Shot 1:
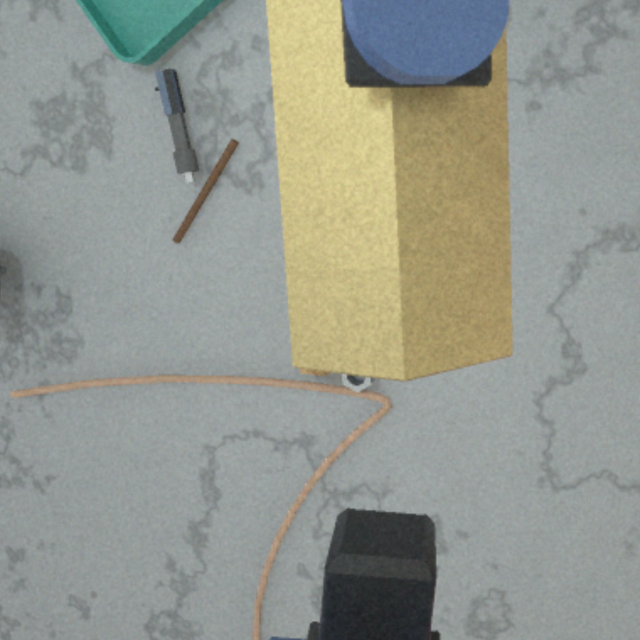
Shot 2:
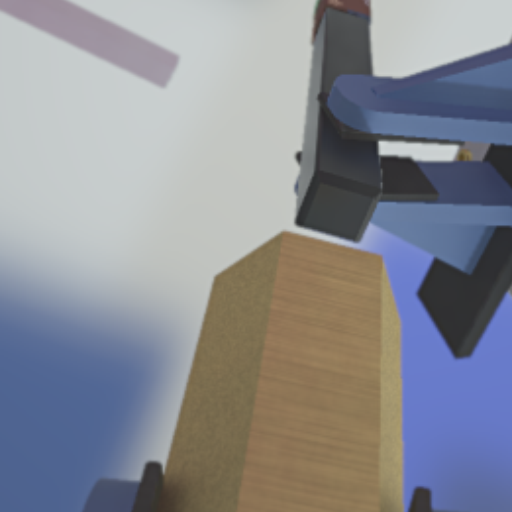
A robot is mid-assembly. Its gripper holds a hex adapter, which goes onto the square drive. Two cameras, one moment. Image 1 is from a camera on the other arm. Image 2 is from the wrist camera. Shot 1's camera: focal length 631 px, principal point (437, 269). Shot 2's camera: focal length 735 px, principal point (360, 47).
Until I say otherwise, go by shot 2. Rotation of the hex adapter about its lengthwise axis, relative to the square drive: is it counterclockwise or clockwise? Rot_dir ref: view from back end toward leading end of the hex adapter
counterclockwise
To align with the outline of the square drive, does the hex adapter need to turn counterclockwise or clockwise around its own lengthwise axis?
clockwise
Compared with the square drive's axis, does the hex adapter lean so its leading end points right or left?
right
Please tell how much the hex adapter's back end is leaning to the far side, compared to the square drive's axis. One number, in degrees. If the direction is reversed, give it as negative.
7.7
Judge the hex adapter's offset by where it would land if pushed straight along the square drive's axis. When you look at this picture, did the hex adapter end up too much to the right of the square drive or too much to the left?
left
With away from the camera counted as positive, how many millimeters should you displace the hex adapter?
1.2 mm
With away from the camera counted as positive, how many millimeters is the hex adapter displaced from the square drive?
-1.2 mm
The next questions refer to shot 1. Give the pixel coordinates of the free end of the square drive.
(384, 532)
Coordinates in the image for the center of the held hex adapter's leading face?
(403, 346)
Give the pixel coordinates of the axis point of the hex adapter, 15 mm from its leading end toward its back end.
(397, 223)
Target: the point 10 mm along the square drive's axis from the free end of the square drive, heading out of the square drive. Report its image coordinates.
(392, 454)
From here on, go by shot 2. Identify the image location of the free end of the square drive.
(337, 212)
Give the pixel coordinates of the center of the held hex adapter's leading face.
(309, 297)
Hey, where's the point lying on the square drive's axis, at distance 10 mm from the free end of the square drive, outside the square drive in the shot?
(337, 250)
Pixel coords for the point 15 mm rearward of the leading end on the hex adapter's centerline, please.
(298, 391)
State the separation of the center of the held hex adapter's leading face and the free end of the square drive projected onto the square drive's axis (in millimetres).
22.2
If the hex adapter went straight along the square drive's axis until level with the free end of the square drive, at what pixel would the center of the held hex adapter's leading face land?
(315, 206)
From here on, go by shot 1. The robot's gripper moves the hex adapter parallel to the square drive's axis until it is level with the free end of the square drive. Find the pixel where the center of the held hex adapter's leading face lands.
(386, 514)
